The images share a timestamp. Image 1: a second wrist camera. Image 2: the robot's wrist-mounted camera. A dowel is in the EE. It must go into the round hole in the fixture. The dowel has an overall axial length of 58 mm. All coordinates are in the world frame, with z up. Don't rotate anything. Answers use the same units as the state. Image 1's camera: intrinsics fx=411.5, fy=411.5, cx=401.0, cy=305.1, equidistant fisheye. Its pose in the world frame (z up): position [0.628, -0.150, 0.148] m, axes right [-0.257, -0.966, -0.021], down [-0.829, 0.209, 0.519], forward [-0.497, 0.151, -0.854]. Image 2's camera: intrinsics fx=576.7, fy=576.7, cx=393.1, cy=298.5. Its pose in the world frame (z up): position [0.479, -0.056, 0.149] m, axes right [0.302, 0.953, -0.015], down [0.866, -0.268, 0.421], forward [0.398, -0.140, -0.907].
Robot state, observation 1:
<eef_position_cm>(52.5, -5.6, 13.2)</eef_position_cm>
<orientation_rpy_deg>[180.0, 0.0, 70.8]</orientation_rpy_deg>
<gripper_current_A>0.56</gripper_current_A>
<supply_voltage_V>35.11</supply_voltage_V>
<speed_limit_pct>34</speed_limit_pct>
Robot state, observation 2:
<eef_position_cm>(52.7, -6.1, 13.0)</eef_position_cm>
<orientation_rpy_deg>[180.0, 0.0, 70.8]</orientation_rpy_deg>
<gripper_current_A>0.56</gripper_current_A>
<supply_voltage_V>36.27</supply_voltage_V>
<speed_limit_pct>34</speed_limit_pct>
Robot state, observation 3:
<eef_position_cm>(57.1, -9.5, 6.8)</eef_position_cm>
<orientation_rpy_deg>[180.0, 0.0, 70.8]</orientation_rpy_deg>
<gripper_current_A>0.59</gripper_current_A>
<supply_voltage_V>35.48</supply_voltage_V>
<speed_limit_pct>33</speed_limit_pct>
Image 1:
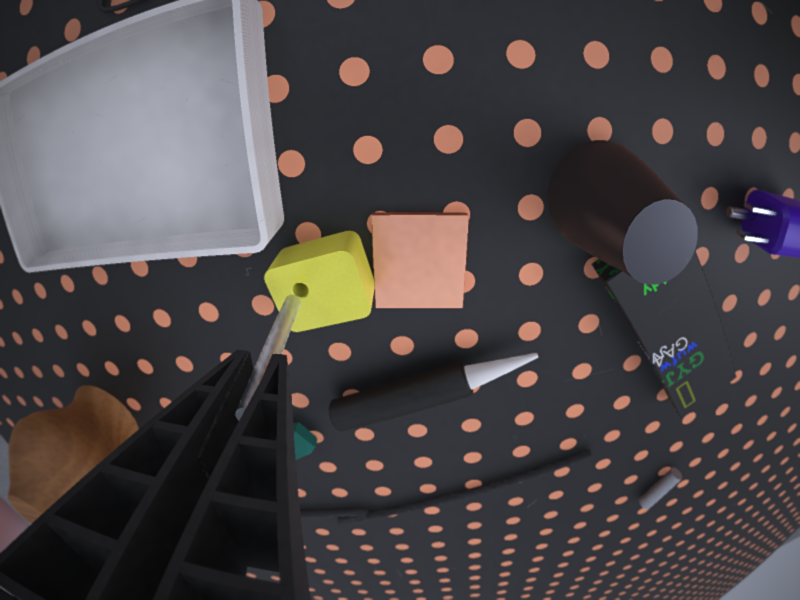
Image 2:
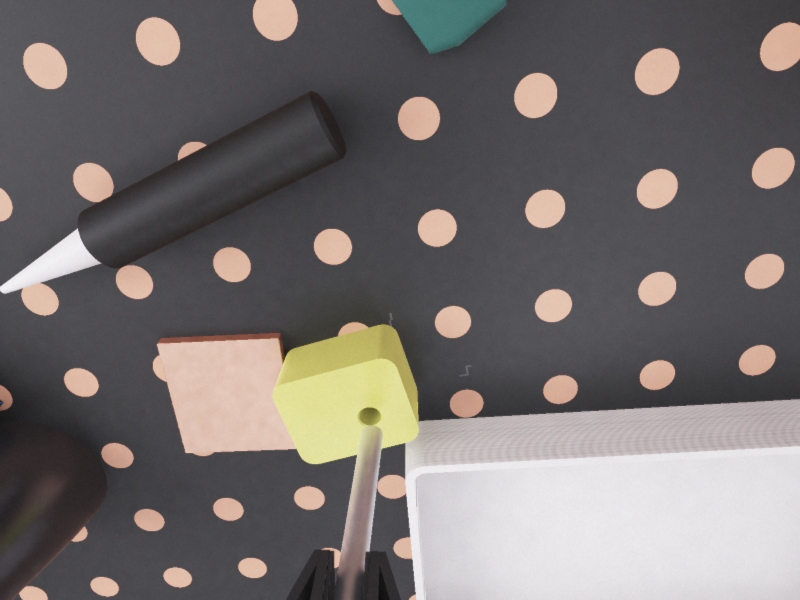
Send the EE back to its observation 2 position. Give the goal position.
(52.7, -6.1, 13.0)
